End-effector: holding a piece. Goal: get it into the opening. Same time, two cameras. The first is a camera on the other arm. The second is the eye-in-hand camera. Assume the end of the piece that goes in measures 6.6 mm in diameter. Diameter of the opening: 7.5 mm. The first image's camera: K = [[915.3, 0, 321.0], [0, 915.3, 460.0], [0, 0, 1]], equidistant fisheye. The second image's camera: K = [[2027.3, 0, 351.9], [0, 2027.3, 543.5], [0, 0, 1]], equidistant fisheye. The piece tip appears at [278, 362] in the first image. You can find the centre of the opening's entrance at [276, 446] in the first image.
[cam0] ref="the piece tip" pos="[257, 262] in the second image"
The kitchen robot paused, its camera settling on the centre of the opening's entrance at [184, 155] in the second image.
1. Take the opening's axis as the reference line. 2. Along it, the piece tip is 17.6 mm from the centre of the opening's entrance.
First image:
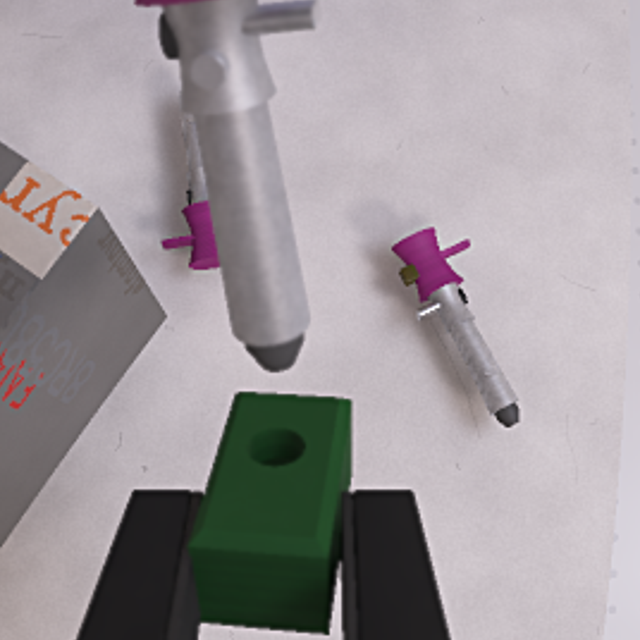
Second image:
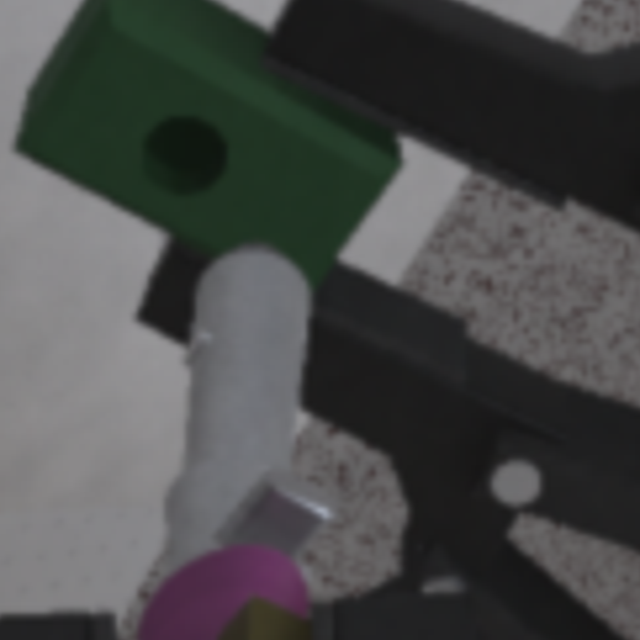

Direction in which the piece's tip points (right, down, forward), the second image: [0.02, -0.65, 0.76]
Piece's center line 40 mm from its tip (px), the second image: [222, 607]

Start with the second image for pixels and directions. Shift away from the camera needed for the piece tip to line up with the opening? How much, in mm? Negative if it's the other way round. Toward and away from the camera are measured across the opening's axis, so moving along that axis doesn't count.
-1.2

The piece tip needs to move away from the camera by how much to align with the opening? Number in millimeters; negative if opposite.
-1.2

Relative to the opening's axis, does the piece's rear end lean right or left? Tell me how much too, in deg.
Left, 3 degrees
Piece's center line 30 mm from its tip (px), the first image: [229, 104]
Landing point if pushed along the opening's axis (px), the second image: [256, 170]
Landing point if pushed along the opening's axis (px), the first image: [285, 479]
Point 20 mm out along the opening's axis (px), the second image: [177, 261]

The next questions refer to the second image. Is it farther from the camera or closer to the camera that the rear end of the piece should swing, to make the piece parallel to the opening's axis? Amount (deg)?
Closer, 6 degrees

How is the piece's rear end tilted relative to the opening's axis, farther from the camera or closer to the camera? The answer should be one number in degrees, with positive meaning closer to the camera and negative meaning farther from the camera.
-6
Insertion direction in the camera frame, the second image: [-0.05, -0.57, 0.82]

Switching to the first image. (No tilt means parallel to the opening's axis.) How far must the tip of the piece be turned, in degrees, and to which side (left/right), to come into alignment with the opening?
7 degrees, left
